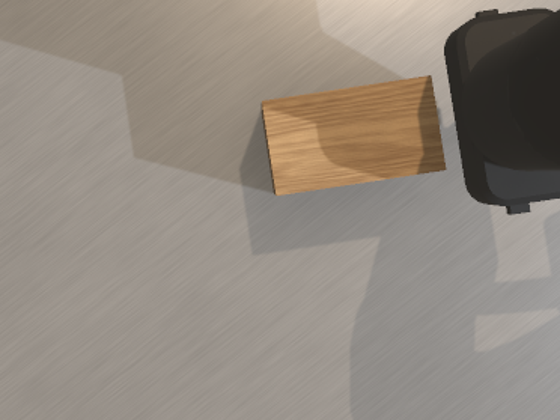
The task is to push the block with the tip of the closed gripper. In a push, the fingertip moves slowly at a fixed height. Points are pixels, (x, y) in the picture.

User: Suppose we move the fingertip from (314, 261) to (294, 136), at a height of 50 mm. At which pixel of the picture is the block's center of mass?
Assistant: (347, 138)

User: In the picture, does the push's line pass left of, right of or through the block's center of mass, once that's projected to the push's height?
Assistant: Left of it

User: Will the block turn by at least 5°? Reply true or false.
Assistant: true
